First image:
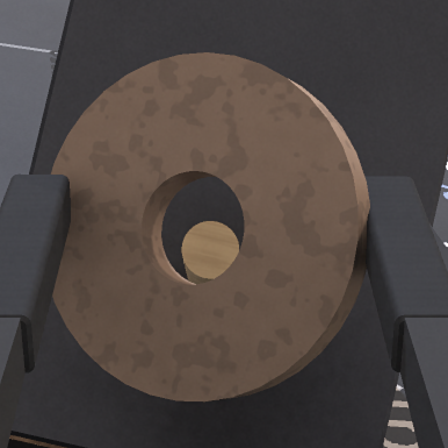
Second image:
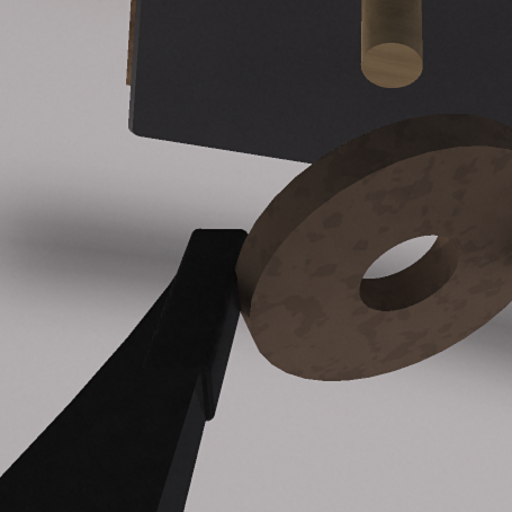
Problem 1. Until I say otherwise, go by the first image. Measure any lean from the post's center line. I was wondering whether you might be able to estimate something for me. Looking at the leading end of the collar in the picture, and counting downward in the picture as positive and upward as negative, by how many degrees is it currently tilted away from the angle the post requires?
-2°

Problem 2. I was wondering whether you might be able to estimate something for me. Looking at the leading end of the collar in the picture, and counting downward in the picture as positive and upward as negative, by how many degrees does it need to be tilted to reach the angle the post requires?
+2°

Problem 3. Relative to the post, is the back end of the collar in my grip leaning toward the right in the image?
No

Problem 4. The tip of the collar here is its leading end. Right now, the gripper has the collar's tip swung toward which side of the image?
Right

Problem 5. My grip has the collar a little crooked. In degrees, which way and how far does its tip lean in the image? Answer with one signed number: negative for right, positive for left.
-24°

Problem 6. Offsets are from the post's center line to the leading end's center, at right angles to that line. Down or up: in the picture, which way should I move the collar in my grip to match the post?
up
